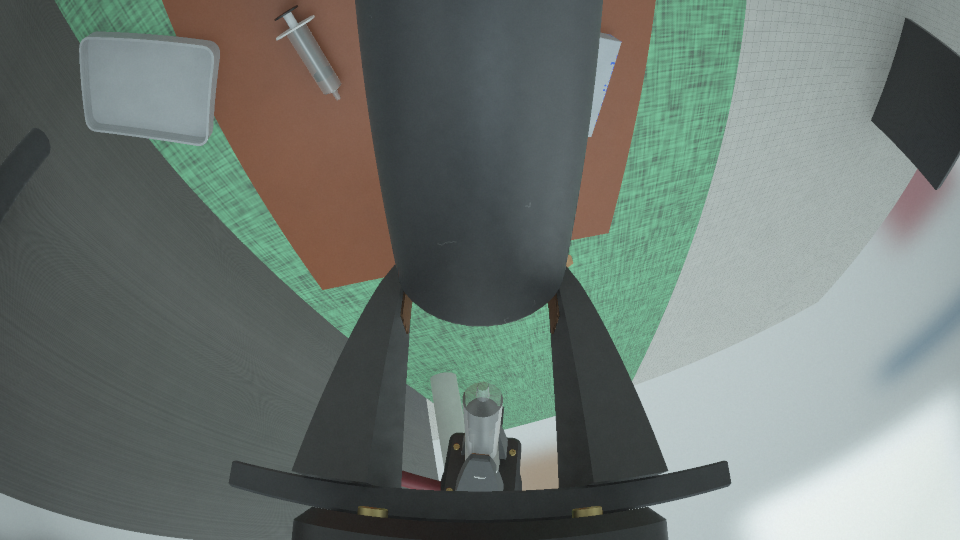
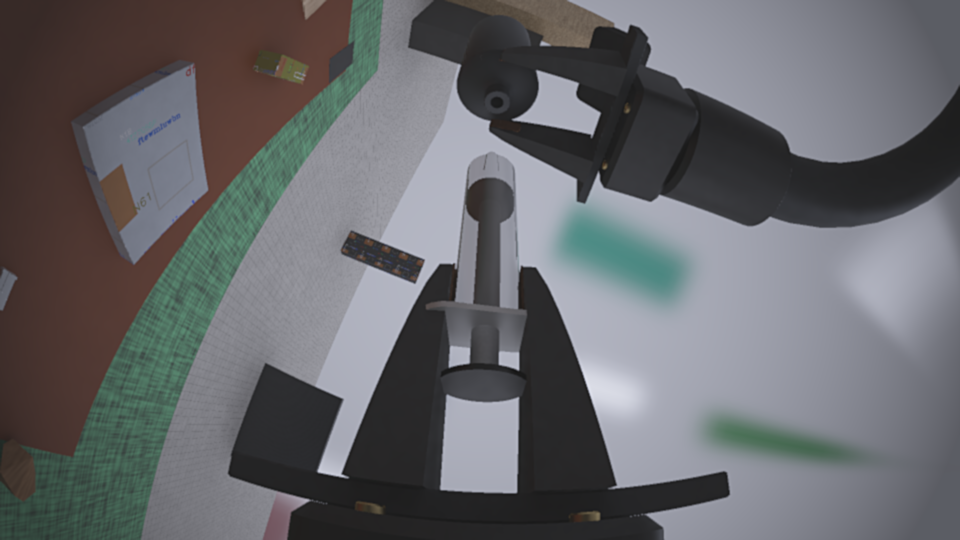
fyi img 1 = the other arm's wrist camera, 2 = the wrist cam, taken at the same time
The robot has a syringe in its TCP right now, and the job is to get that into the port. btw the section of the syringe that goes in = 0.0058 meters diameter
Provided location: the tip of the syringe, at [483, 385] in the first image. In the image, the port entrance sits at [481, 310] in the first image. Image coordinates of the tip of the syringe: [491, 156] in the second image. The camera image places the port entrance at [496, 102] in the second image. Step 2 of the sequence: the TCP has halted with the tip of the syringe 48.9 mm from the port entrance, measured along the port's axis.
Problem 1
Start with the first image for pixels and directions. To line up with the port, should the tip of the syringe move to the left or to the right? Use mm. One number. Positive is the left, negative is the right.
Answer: 0.5
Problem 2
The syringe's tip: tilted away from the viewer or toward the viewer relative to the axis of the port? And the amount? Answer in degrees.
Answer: 1° away
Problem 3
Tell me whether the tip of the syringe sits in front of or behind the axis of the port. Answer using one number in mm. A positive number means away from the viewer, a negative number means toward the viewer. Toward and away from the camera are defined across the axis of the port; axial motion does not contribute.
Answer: 1.0
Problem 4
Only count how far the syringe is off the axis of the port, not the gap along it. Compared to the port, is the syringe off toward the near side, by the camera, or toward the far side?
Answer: Toward the far side, 1.0 mm.
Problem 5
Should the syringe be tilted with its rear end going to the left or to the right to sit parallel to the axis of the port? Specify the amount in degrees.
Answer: 1° right
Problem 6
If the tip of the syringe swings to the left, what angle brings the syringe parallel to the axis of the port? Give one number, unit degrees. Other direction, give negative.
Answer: 1
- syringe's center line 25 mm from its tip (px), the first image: [482, 412]
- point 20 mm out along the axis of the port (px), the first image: [481, 347]
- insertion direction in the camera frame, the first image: [-0.01, -0.74, -0.68]
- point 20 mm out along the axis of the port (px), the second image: [496, 121]
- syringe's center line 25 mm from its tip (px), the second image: [490, 196]
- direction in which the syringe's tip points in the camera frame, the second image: [0.04, -0.78, 0.63]
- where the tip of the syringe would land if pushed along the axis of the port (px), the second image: [494, 103]
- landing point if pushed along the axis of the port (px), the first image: [482, 307]
